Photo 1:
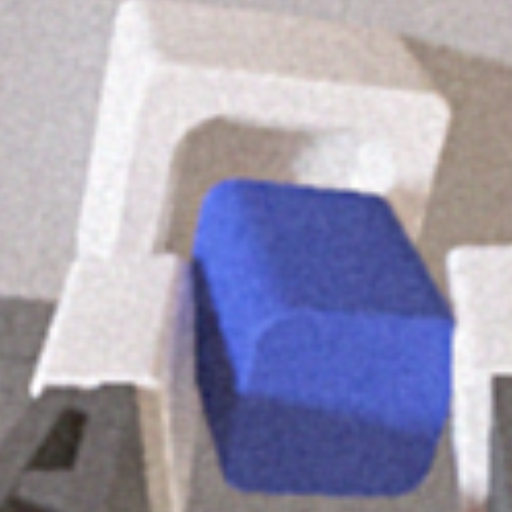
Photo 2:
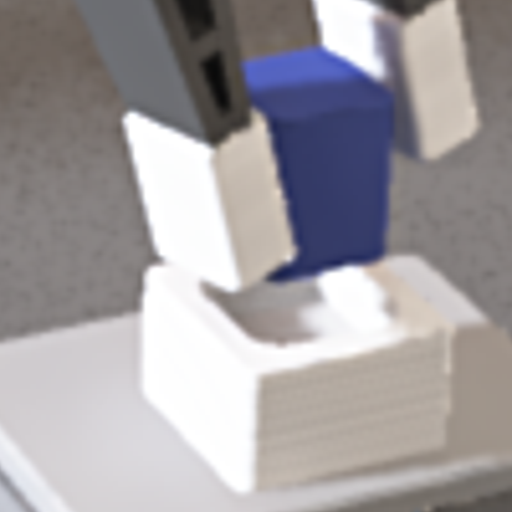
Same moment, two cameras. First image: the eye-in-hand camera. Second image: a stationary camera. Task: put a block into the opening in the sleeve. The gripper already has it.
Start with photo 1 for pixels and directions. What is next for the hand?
It's lined up and straight, so slide it straight in.

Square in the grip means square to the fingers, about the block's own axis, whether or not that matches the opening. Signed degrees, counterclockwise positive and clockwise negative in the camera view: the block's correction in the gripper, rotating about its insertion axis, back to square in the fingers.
14.9°

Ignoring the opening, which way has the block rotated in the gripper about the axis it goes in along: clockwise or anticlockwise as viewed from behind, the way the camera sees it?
clockwise
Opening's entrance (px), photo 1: (271, 224)
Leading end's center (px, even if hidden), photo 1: (284, 268)
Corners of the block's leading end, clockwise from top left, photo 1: (212, 177), (393, 195), (352, 350), (178, 339)
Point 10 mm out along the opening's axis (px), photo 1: (291, 272)
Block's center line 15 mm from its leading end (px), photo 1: (319, 349)
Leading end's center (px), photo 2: (299, 244)
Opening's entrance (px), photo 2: (297, 297)
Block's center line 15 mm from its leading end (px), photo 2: (303, 148)
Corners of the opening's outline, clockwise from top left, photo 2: (199, 279), (327, 251), (398, 316), (266, 345)
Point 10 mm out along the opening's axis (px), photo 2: (300, 234)
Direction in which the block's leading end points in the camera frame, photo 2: [0.02, 0.89, 0.46]
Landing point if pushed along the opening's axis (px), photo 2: (296, 298)
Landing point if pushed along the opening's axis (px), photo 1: (267, 226)
